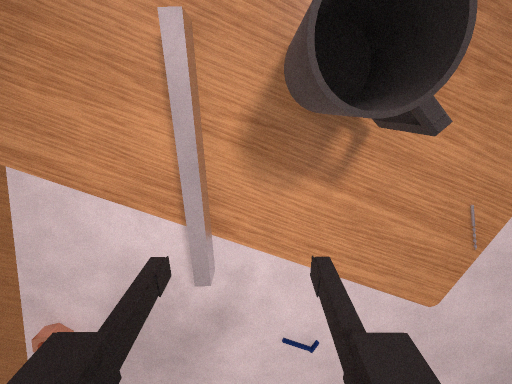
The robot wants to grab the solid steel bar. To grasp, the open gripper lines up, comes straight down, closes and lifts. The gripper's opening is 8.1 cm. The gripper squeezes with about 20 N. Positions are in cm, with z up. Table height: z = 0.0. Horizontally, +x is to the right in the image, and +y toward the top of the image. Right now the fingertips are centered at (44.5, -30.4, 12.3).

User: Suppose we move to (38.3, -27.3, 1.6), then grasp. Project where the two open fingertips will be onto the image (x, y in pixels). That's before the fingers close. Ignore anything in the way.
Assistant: (140, 167) and (224, 167)

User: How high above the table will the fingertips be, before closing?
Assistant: 1.6 cm

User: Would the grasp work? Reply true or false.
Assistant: true

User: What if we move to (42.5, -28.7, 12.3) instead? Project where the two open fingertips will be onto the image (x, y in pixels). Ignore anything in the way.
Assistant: (130, 239) and (277, 239)

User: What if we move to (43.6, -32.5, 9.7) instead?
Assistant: (174, 266) and (288, 266)

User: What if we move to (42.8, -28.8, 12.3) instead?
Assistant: (135, 241) and (281, 241)

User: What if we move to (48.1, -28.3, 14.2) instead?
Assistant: (226, 254) and (400, 254)

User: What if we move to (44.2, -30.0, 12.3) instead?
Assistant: (164, 258) and (306, 258)

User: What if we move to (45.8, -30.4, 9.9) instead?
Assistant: (201, 242) and (322, 242)

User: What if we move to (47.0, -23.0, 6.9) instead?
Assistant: (221, 124) and (339, 124)

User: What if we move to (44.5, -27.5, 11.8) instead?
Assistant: (166, 215) and (313, 214)
